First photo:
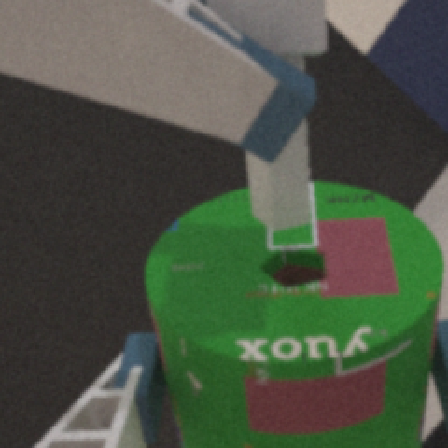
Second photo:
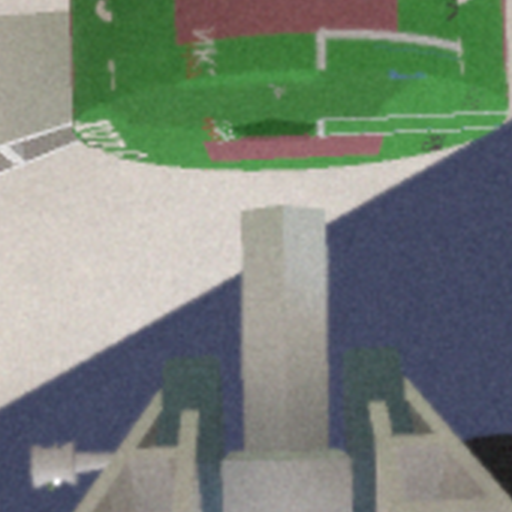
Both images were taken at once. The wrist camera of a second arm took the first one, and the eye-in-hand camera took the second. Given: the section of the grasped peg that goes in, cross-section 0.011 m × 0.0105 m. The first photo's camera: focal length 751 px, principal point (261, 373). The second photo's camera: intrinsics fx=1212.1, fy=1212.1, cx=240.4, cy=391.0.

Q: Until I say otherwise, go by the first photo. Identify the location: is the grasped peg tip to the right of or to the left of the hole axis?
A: Left
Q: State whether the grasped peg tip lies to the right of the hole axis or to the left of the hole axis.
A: Left
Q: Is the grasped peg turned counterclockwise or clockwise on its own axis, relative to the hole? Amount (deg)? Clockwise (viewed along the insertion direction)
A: 2° clockwise
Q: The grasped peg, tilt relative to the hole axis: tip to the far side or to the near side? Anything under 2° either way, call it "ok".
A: ok
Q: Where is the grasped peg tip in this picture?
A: (284, 213)
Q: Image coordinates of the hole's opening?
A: (296, 265)
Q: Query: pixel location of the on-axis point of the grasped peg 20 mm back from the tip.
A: (276, 109)
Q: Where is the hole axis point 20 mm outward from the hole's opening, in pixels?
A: (292, 172)
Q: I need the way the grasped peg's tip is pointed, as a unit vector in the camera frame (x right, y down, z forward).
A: [0.08, 0.69, 0.72]
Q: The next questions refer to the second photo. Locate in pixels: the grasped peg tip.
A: (283, 212)
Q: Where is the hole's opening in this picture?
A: (273, 131)
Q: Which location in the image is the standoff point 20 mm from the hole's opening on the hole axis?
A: (278, 280)
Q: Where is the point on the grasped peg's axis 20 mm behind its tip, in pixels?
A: (285, 362)
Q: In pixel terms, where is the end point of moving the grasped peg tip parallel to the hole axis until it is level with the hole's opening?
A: (280, 127)
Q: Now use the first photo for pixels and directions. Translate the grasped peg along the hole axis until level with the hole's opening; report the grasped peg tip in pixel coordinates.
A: (286, 263)
